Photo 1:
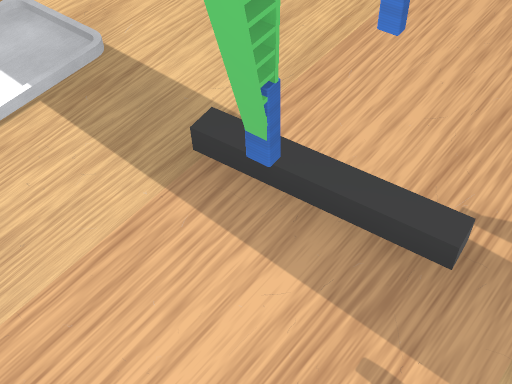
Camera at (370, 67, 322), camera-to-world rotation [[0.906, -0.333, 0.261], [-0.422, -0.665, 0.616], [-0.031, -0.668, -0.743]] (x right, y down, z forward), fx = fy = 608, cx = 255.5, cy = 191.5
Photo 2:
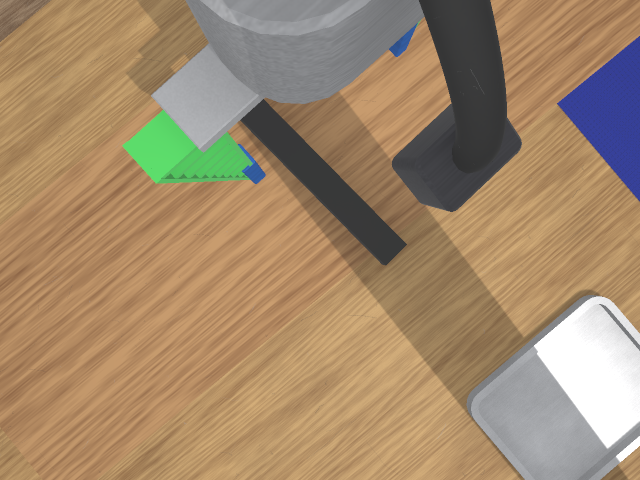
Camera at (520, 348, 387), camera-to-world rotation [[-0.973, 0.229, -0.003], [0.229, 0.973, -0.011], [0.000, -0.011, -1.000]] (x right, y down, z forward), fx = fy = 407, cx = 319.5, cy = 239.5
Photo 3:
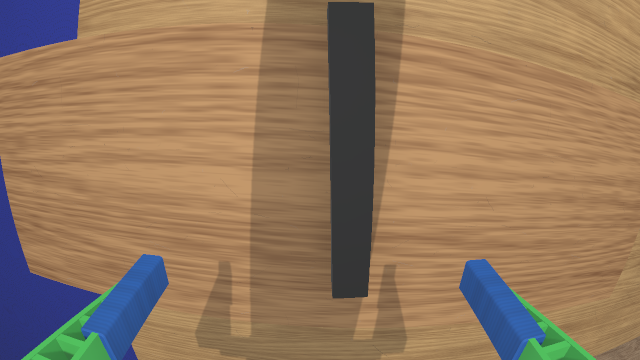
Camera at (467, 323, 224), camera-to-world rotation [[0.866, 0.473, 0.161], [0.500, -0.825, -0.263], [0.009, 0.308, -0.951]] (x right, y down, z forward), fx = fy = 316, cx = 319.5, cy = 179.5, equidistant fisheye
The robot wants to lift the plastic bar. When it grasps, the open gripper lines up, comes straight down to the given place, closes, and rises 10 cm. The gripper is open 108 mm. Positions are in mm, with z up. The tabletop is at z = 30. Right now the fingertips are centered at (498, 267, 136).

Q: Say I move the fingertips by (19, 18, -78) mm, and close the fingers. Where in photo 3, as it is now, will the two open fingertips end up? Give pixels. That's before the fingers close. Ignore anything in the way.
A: (263, 185) and (448, 188)

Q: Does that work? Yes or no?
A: No

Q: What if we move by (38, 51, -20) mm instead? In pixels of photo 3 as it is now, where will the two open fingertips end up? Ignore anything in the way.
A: (325, 188) and (559, 190)

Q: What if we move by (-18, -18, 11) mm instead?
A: (104, 295) and (402, 315)
